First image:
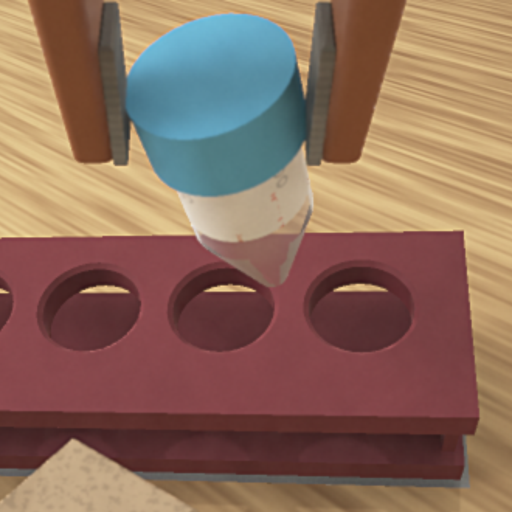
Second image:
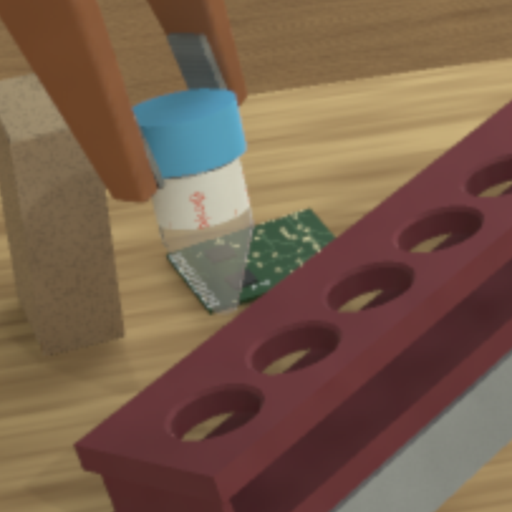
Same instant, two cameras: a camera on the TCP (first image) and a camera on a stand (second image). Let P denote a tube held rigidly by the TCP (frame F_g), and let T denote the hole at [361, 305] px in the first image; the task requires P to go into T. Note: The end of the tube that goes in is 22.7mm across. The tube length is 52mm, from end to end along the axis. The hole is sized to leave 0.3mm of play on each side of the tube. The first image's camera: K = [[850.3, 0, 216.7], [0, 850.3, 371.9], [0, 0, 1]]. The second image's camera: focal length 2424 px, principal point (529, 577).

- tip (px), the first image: (273, 275)
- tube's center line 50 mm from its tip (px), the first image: (211, 85)
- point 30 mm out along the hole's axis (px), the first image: (365, 214)
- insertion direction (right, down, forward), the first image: [0.12, 0.51, 0.85]
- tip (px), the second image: (225, 309)
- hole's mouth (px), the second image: (214, 411)
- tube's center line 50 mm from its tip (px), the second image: (181, 116)
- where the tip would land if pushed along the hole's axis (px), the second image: (246, 370)
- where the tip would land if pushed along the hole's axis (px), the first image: (278, 324)
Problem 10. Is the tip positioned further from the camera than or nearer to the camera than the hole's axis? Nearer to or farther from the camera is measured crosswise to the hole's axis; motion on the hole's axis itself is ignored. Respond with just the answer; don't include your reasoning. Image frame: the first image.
nearer
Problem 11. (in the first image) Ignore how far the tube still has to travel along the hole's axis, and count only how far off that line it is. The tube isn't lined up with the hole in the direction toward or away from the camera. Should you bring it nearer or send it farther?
Farther
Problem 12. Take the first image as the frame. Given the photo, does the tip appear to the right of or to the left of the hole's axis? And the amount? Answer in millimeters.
left, 18.3 mm
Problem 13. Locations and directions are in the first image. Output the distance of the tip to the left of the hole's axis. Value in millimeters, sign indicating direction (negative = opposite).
+18.3
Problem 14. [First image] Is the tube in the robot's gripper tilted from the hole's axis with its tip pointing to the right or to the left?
right
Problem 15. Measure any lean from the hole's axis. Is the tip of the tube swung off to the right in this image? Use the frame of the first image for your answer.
Yes.
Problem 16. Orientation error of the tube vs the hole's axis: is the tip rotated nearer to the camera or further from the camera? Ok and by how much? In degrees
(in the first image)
further, 1 degree
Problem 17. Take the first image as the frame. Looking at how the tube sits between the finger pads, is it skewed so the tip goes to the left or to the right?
right
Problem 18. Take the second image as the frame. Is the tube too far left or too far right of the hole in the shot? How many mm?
Right, 10.8 mm
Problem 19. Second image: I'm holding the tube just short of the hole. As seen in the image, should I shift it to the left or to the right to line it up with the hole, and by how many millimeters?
To the left, 10.8 mm
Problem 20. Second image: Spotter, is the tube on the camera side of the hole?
No
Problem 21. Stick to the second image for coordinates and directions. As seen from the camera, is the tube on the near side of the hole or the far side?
far
